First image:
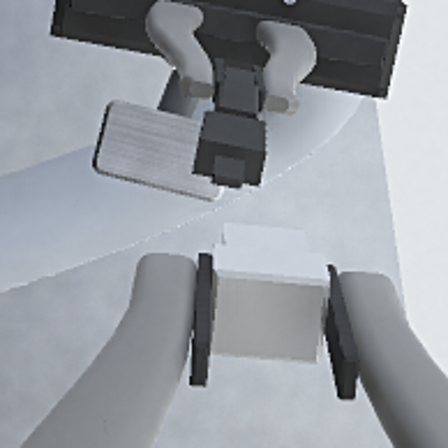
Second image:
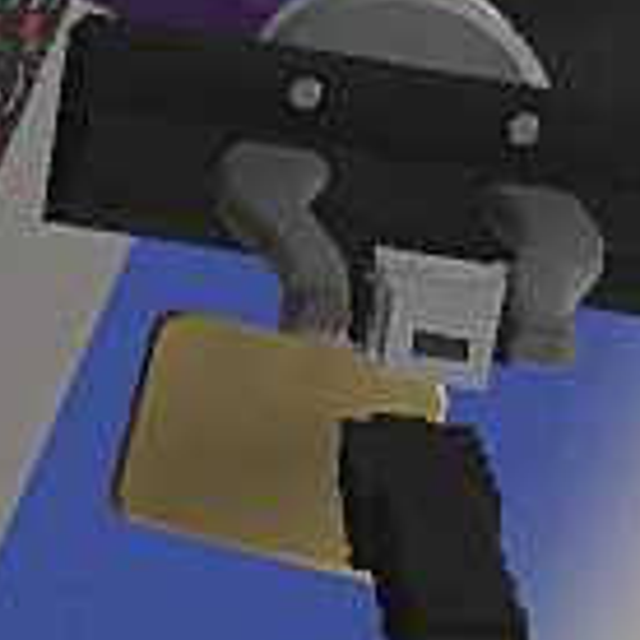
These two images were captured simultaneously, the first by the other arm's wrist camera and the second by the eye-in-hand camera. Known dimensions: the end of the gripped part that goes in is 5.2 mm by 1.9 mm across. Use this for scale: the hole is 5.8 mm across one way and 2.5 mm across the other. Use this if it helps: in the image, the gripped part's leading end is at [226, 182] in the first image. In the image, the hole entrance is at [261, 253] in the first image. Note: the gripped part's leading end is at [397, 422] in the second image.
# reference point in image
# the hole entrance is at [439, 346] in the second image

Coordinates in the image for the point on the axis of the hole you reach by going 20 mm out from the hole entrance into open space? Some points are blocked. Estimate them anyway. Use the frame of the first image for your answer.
[257, 213]

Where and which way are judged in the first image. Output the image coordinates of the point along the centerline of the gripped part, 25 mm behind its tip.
[230, 147]

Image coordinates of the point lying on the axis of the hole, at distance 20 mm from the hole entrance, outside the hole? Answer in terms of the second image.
[448, 387]

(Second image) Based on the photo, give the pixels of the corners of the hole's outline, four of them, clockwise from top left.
[414, 330], [468, 339], [464, 362], [410, 354]

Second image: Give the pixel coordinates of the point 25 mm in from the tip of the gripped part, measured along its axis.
[415, 489]

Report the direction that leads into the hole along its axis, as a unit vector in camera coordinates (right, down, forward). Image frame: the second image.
[-0.04, -0.21, 0.98]

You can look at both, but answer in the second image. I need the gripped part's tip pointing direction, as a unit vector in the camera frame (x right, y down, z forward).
[-0.07, -0.22, 0.97]

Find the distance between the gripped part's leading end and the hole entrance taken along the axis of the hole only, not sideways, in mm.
30.1

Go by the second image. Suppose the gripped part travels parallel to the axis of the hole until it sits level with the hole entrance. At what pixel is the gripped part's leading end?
[389, 357]

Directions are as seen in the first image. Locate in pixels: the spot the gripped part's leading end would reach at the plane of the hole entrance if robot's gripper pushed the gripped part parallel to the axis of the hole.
[227, 237]

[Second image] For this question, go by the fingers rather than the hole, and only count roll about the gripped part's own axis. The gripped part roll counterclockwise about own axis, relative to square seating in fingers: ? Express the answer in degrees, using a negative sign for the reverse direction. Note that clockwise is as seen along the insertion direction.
0

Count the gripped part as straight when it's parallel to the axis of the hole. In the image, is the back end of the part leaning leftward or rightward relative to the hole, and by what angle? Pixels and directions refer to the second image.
Rightward, 2°

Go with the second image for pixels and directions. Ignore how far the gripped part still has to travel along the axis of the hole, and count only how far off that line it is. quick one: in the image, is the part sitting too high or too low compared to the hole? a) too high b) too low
b

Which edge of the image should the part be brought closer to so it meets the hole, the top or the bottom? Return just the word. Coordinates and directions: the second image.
top

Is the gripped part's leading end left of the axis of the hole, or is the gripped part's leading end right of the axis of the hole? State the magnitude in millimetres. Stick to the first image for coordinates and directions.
4.7 mm left

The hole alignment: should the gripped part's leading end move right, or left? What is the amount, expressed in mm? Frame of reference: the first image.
4.7 mm right
